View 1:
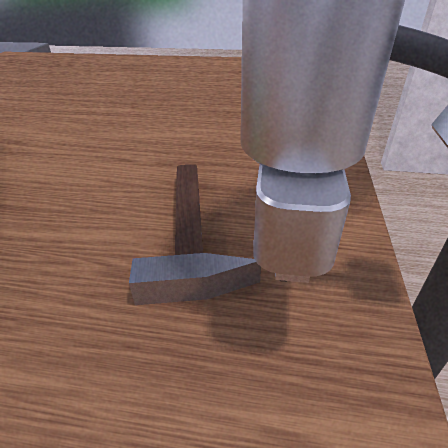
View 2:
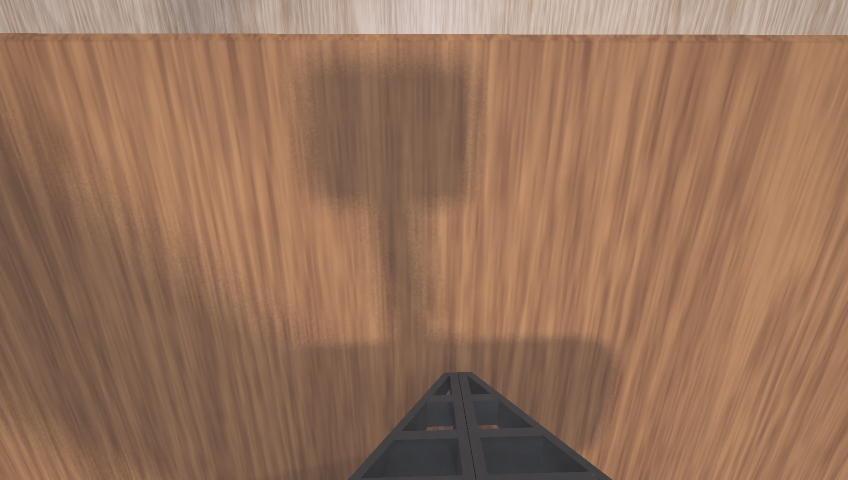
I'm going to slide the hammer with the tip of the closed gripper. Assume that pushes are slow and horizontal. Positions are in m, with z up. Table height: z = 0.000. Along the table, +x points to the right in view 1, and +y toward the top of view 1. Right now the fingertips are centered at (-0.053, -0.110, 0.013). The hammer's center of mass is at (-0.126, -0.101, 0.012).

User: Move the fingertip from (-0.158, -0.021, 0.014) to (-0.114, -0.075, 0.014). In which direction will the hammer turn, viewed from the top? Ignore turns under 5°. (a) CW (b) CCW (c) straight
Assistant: a
